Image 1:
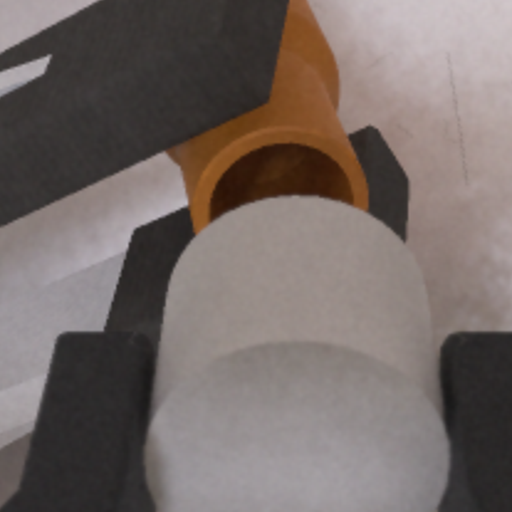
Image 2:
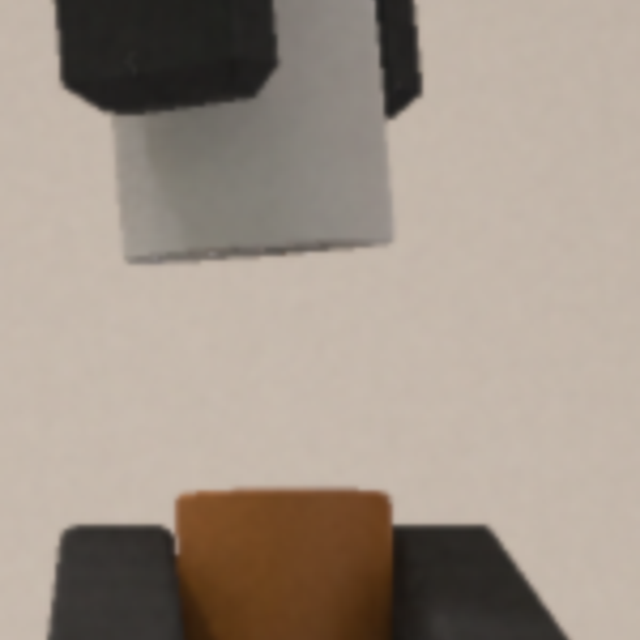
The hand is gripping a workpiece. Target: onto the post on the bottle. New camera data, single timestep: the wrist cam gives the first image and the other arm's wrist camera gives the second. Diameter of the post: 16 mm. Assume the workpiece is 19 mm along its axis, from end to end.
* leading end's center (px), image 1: (297, 309)
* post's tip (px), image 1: (281, 210)
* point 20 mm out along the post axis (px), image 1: (322, 332)
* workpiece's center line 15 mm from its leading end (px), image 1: (297, 428)
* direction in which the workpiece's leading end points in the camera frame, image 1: [0.00, -0.59, 0.81]
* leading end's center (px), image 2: (259, 253)
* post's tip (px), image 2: (283, 494)
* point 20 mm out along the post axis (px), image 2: (279, 228)
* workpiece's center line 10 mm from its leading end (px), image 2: (248, 120)
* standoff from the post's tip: 18.0 mm
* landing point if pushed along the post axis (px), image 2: (262, 493)
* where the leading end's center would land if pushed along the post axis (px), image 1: (263, 202)
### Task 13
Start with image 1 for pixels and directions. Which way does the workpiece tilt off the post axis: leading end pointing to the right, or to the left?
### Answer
right
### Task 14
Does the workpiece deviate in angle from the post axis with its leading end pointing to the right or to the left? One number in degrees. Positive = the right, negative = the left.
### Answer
9
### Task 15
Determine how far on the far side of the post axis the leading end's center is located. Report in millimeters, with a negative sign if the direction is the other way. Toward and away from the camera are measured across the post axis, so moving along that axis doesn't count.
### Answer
-1.3
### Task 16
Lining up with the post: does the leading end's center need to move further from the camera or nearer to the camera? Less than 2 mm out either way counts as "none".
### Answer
none
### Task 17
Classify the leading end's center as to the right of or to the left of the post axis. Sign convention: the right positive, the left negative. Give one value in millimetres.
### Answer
-1.3
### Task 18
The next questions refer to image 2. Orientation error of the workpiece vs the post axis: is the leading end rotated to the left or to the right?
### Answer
right
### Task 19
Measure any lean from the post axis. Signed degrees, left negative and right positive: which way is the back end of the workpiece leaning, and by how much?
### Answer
-4°
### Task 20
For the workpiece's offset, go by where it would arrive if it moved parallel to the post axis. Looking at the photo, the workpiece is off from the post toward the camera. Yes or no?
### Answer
Yes
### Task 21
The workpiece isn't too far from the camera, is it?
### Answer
No, it isn't.
